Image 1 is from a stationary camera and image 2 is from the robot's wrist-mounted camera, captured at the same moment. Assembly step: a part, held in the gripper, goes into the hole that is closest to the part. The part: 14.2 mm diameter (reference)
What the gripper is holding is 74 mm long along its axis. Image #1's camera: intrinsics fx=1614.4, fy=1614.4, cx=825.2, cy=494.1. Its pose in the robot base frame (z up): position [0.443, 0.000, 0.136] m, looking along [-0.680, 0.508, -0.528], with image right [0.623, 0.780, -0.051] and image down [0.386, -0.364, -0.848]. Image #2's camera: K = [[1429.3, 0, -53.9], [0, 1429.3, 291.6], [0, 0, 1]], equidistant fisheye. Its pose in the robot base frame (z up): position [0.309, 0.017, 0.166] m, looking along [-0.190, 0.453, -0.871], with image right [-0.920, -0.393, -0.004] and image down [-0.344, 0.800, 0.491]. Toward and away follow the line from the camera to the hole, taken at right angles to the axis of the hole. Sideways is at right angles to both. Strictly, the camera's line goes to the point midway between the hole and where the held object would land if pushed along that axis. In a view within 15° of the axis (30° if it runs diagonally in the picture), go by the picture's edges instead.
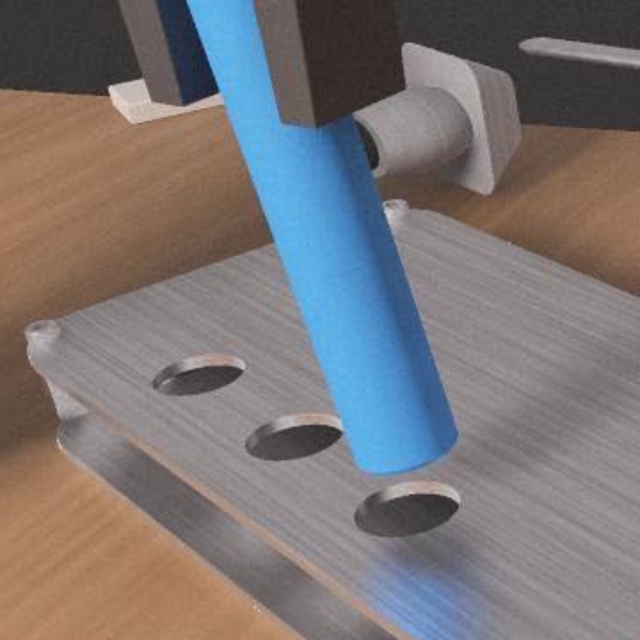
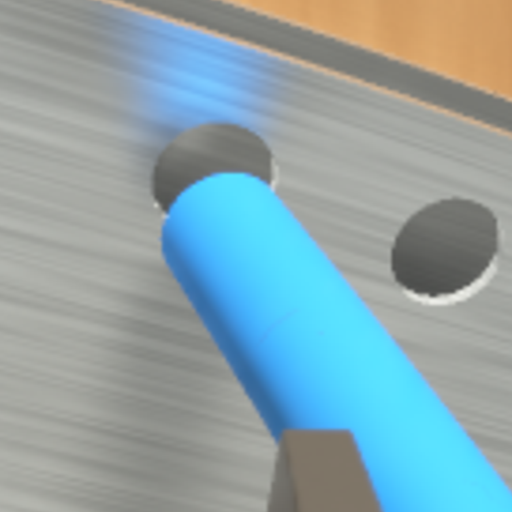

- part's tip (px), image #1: (410, 454)
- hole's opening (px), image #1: (407, 508)
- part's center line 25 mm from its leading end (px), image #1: (350, 284)
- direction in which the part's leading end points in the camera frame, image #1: [0.20, 0.88, 0.44]
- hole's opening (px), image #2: (214, 180)
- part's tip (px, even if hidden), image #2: (219, 227)
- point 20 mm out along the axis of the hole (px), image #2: (246, 263)
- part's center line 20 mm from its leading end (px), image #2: (285, 320)
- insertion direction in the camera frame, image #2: [0.00, -0.49, 0.87]
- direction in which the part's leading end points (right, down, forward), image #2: [-0.17, -0.49, 0.85]
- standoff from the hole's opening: 8 mm
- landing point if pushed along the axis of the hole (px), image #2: (208, 197)
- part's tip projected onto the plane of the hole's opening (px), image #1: (420, 502)
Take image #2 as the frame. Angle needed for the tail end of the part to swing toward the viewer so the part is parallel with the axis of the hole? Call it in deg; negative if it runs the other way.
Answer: 4.5
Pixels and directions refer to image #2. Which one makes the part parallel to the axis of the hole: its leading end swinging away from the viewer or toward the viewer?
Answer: away
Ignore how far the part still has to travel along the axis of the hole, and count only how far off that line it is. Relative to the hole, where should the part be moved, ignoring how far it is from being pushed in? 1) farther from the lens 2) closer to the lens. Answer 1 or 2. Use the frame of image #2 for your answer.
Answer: 2
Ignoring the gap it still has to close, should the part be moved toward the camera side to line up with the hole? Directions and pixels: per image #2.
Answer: Yes
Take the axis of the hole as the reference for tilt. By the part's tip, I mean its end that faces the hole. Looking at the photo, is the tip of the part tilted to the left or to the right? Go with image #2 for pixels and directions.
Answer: To the left.
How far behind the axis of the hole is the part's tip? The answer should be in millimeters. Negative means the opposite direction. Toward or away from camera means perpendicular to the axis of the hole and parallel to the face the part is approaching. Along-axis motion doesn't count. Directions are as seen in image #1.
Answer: 1
